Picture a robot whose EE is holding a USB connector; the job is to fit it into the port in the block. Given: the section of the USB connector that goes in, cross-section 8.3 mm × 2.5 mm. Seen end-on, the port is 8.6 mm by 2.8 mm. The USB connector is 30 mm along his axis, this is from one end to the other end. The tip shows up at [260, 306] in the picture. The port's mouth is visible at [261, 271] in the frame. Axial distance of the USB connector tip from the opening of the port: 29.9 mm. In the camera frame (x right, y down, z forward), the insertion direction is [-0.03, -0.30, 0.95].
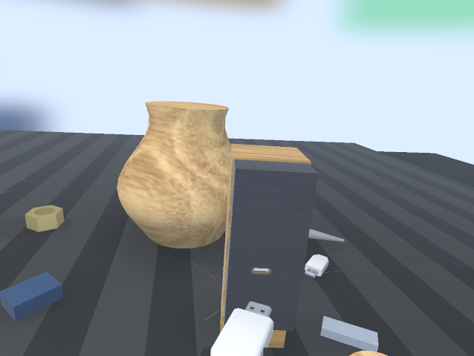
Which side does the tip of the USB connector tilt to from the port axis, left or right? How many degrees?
right, 24 deg

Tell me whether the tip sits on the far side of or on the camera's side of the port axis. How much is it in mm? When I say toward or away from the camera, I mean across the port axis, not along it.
camera's side, 7 mm

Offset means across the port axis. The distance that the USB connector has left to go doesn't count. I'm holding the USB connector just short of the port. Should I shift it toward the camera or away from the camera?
I should shift it away from the camera.

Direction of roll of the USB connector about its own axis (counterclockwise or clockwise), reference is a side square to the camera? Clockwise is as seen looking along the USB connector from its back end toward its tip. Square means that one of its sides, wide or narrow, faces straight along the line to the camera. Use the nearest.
counterclockwise
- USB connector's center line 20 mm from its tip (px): [238, 351]
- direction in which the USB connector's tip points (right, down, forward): [0.38, -0.28, 0.88]
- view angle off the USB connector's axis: 43 deg
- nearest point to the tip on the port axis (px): [270, 321]
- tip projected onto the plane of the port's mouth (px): [253, 258]
